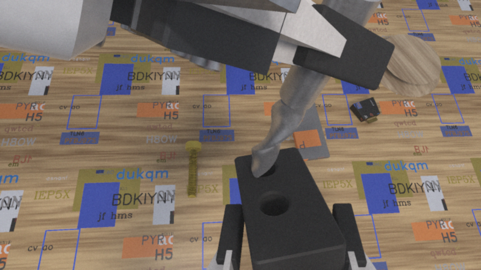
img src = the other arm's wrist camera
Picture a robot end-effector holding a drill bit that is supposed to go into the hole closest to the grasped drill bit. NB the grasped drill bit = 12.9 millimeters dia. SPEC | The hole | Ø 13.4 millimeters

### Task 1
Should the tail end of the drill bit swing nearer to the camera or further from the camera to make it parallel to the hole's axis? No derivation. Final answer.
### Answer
further
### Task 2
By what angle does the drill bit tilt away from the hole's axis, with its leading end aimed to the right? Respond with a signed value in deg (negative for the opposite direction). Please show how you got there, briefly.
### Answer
Leading end at x=256, y=166
50 mm back along its center line: x=291, y=105
If it were straight, that would be at x=245, y=72
The difference has a component of 39.6 px to the right
At about 2.52 px/mm, that's 39.6 / 2.52 = 15.7 mm
Its tail end leans asin(15.7 / 50) = 18° that way, so its leading end points to the left
Answer: -18
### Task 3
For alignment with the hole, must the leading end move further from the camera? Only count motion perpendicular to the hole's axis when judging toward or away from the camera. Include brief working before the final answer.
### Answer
Leading end at x=256, y=166, hole at x=263, y=167
Gap along the axis ≈ 2.9 mm
Pushed straight in, it lands at x=257, y=170
Its miss has a component of 2.8 px nearer to the camera
Scale that way ≈ 1.21 px/mm
Offset = 2.8 / 1.21 = 2.3 mm
Answer: yes
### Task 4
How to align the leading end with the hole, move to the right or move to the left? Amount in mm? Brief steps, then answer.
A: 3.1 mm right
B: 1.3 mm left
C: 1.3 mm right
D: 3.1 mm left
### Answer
Leading end at x=256, y=166, hole at x=263, y=167
Gap along the axis ≈ 2.9 mm
Pushed straight in, it lands at x=257, y=170
Its miss has a component of 6.0 px to the left
Scale that way ≈ 1.94 px/mm
Offset = 6.0 / 1.94 = 3.1 mm
Answer: A
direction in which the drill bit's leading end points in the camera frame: [-0.23, 0.55, 0.80]
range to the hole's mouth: 15.4 cm
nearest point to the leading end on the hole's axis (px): x=262, y=162
